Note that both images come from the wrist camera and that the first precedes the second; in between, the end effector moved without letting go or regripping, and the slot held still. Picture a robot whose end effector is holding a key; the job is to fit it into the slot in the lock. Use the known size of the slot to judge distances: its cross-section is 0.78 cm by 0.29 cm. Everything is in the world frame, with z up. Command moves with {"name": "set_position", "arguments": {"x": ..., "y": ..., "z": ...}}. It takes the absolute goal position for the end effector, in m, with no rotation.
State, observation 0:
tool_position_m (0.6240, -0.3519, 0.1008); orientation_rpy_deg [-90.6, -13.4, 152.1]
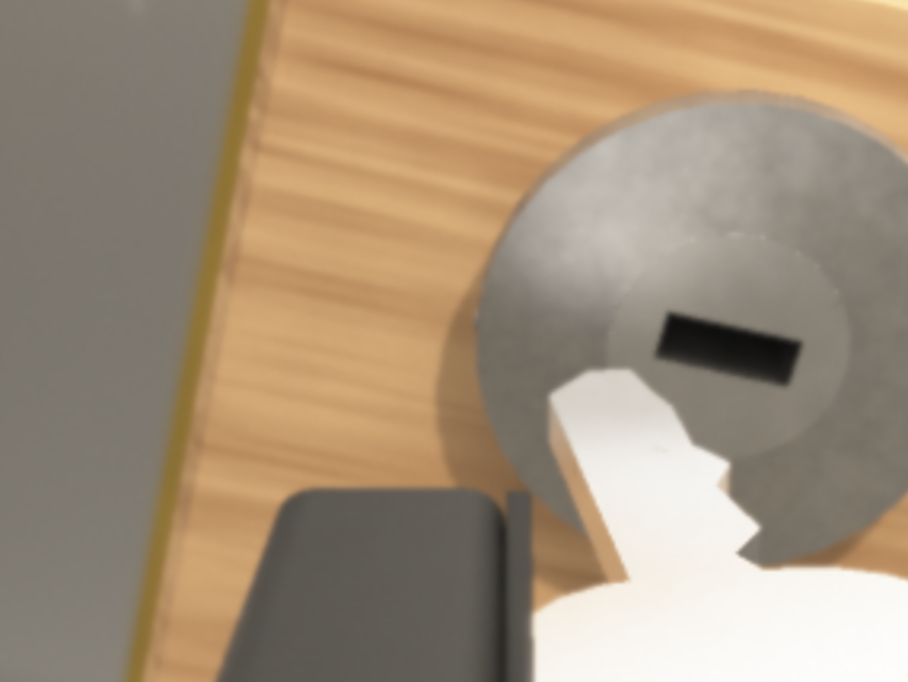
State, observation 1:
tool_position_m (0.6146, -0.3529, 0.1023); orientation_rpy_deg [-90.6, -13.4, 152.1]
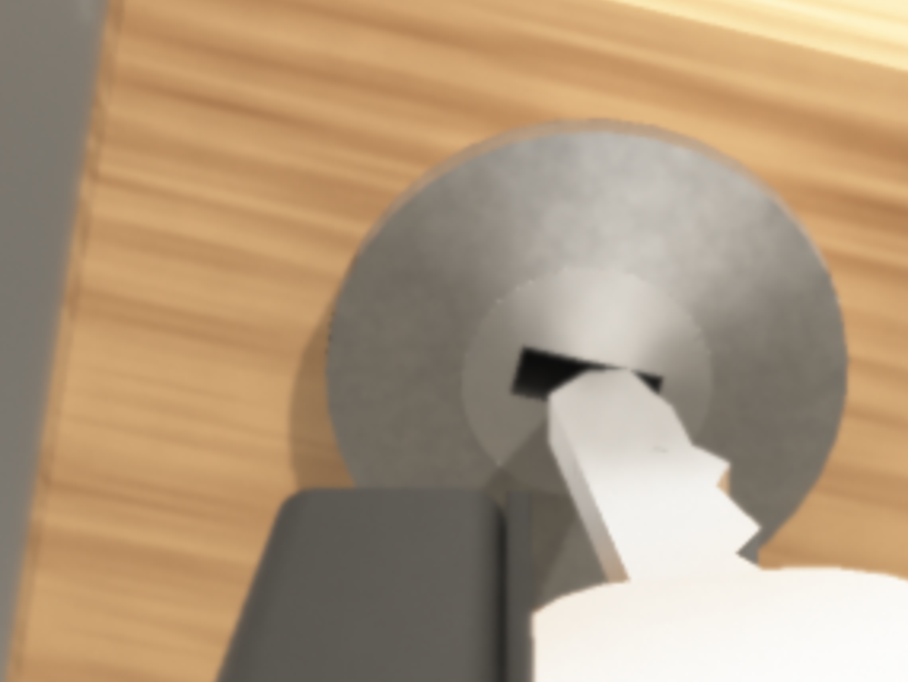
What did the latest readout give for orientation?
[-90.6, -13.4, 152.1]

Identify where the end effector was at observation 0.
(0.6240, -0.3519, 0.1008)
